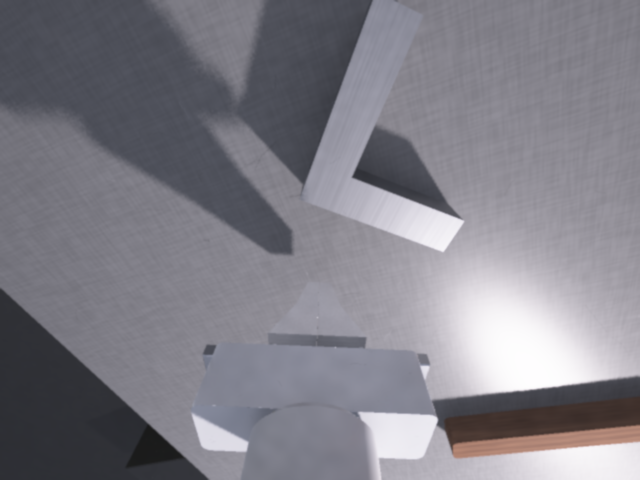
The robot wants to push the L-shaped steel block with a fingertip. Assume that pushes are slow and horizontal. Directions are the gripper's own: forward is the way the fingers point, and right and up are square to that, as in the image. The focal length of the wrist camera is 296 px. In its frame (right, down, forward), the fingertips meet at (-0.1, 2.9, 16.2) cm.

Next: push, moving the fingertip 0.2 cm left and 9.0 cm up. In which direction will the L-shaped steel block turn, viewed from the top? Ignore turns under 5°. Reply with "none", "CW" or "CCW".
CW

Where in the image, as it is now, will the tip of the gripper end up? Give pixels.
(320, 113)

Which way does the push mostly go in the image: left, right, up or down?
up

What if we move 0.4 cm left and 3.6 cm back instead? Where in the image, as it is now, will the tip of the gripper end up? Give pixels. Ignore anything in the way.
(307, 343)
